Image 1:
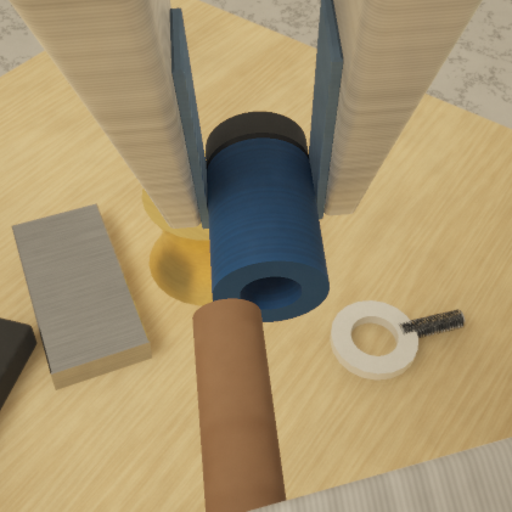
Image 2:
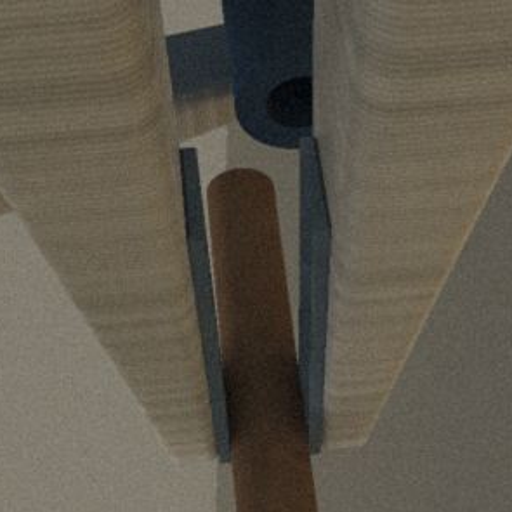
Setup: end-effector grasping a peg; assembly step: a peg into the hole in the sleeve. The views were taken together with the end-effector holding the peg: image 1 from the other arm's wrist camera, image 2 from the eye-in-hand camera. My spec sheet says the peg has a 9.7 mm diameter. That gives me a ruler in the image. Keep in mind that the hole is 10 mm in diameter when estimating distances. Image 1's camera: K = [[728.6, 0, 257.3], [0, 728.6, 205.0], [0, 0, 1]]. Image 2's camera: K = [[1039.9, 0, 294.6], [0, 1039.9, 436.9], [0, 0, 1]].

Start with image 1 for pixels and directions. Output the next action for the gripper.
Tilt the peg's tail end 2 deg left, pivoting on its tip. Shift the peg 7 mm right and 10 mm to the far side. Then guide it straight in.
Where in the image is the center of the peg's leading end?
(226, 316)
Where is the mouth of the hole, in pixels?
(271, 293)
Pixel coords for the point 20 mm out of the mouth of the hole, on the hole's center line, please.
(283, 415)
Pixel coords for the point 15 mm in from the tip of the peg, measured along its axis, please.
(237, 419)
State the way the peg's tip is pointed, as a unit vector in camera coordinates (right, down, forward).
[-0.11, -0.78, 0.61]
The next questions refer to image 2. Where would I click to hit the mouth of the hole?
(301, 103)
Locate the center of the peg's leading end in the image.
(240, 191)
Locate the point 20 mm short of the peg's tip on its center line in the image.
(253, 308)
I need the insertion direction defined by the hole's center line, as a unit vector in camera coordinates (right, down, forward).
[-0.12, -0.90, 0.43]
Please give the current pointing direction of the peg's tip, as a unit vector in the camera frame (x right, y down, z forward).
[-0.11, -0.88, 0.46]
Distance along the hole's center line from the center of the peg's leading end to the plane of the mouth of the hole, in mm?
9 mm
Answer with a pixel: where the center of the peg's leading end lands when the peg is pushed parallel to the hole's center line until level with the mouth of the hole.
(234, 143)
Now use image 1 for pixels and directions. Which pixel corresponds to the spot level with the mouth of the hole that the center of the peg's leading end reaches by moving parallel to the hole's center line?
(223, 263)
